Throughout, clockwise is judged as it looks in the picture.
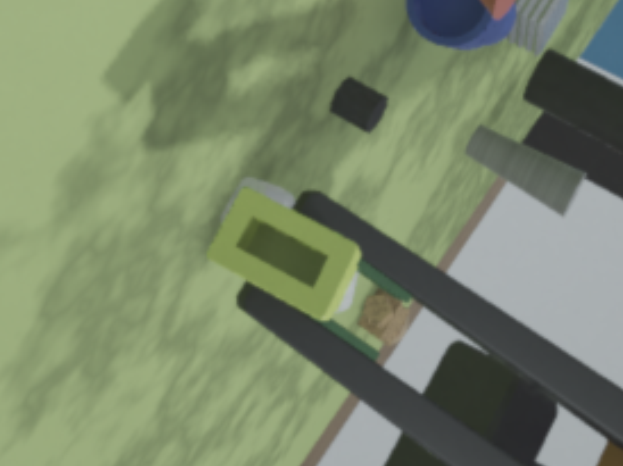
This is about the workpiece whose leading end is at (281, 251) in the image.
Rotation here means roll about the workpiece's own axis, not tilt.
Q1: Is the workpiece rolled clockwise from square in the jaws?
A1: No
